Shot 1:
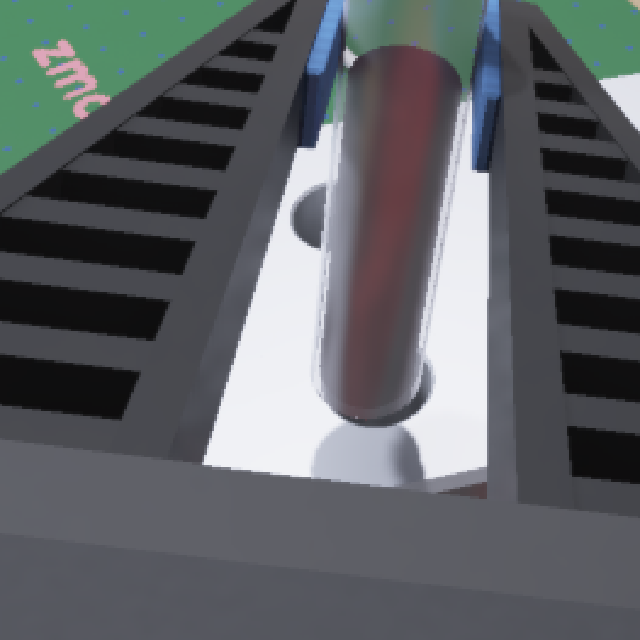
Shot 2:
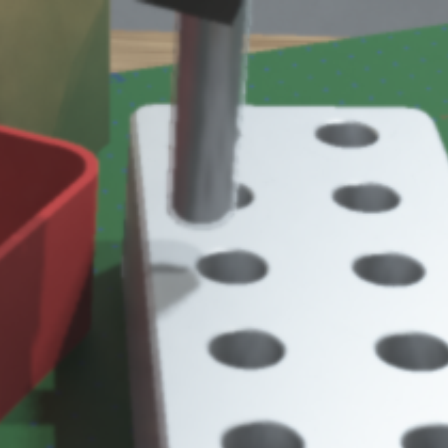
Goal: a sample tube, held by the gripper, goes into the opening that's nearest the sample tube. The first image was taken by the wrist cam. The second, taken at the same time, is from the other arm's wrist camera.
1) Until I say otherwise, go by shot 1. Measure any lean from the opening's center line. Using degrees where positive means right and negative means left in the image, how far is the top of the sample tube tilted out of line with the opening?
8°
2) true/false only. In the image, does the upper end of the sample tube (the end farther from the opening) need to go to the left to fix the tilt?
true
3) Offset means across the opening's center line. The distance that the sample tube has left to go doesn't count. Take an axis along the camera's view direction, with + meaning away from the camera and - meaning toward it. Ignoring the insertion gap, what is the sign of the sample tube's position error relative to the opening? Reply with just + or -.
-
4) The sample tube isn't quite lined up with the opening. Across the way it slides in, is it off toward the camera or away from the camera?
toward
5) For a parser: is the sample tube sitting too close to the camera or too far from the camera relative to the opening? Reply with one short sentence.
It is too close to the camera.
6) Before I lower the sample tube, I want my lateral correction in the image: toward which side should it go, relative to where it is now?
The right.
